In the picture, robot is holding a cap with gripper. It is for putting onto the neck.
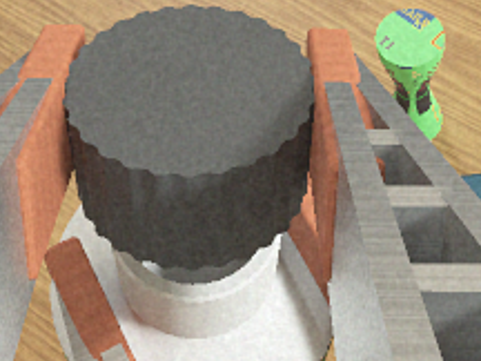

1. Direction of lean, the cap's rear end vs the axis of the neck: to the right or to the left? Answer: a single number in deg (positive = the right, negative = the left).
0

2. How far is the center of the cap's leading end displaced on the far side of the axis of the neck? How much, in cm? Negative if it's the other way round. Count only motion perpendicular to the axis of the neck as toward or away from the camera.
0.0

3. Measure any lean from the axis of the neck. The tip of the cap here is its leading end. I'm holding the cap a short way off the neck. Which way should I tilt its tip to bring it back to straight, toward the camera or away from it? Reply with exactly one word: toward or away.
away

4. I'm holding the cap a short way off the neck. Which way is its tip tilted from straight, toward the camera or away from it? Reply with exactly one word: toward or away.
toward
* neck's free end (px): (195, 215)
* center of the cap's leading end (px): (193, 174)
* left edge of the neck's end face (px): (111, 219)
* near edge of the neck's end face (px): (198, 296)
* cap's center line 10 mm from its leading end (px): (191, 111)
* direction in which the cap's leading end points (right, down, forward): [-0.03, 0.76, 0.65]
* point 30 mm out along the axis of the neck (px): (191, 78)
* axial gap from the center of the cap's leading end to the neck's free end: 1.0 cm
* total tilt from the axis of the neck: 14 deg
